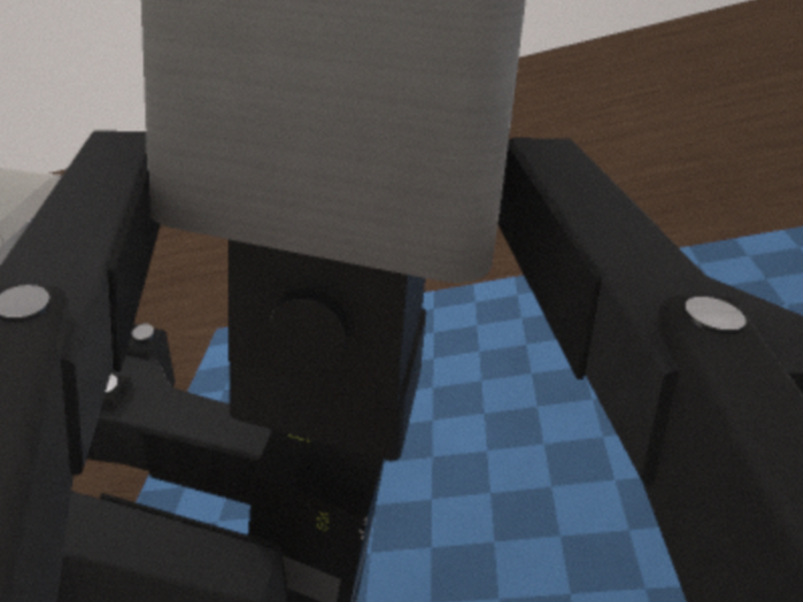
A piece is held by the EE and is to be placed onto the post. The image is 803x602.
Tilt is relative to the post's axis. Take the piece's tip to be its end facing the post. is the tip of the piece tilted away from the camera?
no
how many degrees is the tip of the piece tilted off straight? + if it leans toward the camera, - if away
+7°
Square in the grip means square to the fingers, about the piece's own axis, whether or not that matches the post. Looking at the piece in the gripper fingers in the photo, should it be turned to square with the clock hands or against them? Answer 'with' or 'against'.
against
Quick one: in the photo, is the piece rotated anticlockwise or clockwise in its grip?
It's rotated clockwise in its grip.
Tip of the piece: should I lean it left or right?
Left.
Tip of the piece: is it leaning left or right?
Right.
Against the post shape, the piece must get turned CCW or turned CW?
CW
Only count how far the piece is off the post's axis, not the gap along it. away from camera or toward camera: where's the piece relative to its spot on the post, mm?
away from camera, 2 mm
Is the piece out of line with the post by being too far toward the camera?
No
